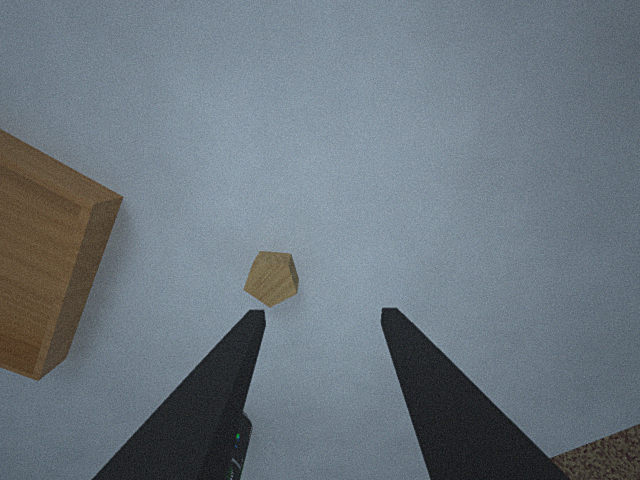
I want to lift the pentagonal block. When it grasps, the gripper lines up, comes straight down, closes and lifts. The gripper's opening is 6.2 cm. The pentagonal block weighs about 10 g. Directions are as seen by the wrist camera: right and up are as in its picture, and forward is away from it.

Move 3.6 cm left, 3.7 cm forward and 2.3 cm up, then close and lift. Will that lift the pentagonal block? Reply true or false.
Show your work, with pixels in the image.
Open fingertips: [226, 265] and [315, 264]
Their height above the table: 1.2 cm
Way in: clear.
The fingers overlap it by 0.6 cm from their tips.
Width at the pads: 2.9 cm
Once gripped, the pads press on it about 20° from head-on.
Weight: about 10 g
Center of mass: [272, 277], 1.2 cm horizontally from the middle of where it's gripped
The pads can hold that.
Answer: true
